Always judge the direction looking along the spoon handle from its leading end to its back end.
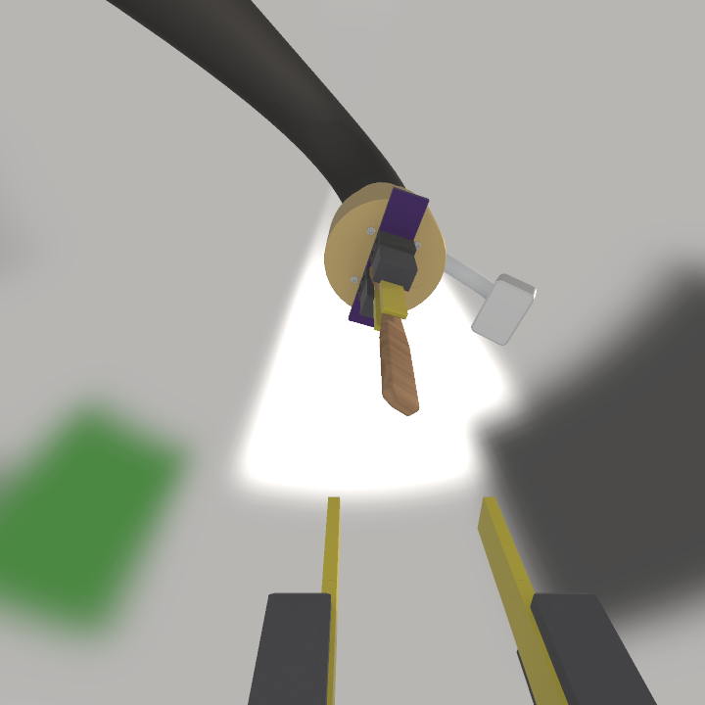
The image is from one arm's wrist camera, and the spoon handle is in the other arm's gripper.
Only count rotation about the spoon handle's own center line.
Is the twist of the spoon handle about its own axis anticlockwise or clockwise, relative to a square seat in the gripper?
Clockwise
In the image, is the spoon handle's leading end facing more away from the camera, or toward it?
Toward
